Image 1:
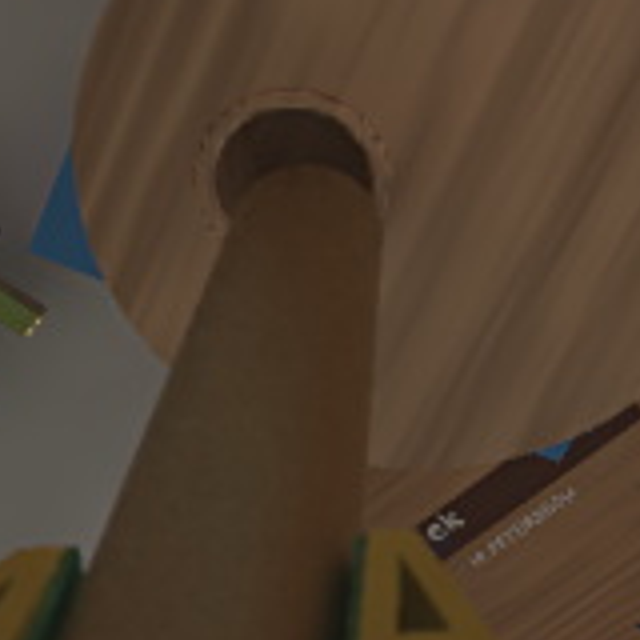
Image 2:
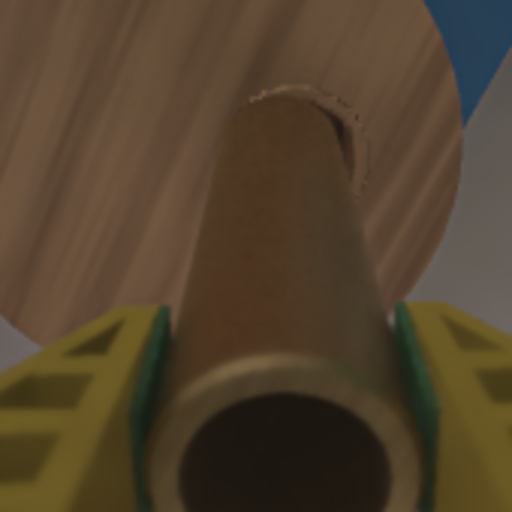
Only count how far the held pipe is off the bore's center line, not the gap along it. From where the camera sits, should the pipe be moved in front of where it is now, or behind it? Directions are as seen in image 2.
behind

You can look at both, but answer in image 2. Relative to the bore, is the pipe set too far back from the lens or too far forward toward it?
Too far forward toward the lens, 5 mm.

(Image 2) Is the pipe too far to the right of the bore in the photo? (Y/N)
N
